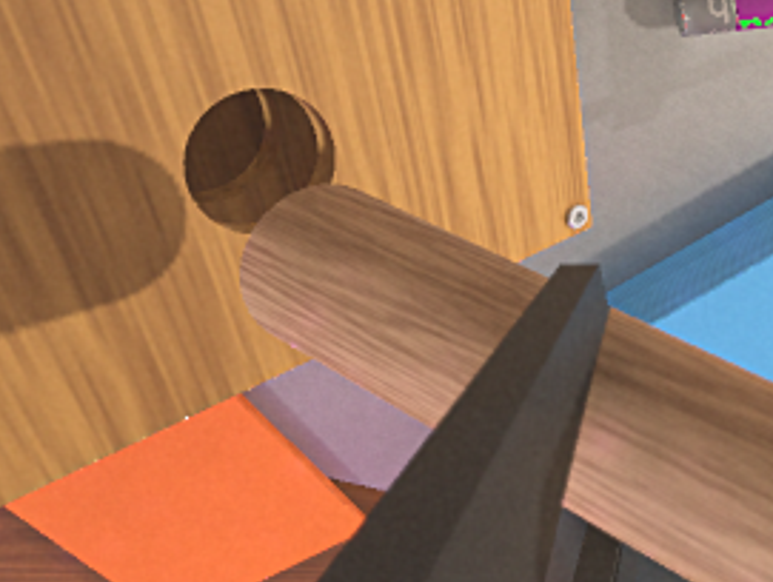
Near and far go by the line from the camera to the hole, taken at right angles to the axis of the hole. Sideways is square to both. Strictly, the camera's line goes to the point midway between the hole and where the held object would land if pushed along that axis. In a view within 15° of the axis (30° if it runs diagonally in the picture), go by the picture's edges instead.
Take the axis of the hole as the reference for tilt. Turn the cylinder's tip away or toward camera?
away

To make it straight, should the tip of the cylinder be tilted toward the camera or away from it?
The tip should be tilted 1.7° away from the camera.

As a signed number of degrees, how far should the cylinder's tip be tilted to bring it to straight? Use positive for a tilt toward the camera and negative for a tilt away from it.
-1.7°

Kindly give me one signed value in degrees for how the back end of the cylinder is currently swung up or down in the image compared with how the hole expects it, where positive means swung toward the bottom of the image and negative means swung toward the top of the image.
-2.4°

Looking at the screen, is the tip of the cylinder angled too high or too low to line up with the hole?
Too low

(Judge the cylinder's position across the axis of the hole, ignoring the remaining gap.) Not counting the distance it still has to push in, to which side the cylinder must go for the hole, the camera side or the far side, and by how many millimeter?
To the far side, 3.8 mm.

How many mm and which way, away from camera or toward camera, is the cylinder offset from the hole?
3.8 mm toward the camera.

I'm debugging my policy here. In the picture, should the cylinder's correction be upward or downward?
Upward

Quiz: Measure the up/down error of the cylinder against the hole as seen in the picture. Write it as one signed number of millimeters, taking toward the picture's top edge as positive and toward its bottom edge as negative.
-9.6 mm

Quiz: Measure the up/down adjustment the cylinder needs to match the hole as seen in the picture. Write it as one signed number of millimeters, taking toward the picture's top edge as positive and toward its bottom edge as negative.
+9.6 mm
